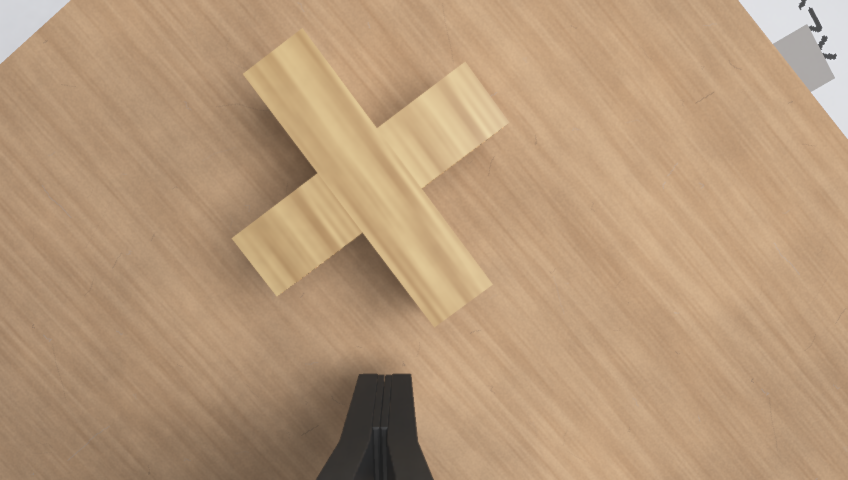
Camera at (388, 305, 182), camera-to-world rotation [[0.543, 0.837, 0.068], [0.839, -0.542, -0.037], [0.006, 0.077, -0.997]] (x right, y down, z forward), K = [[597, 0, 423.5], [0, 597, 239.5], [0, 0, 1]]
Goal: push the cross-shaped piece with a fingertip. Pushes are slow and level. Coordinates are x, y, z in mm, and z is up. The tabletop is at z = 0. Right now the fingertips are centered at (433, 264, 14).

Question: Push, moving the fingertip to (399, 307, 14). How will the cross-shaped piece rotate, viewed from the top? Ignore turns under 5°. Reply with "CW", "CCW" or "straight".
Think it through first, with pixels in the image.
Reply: The push goes from (385, 405) to (446, 224).
In the image, it goes mostly up.
The center of mass is at (374, 182).
The push's line passes right of the center of mass.
Pushing up, right of the center of mass, turns it counterclockwise.
Answer: CCW

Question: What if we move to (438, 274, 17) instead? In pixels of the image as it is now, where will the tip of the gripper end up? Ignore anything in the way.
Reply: (425, 404)

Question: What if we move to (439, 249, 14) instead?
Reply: (354, 447)

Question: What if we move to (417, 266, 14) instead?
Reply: (360, 353)
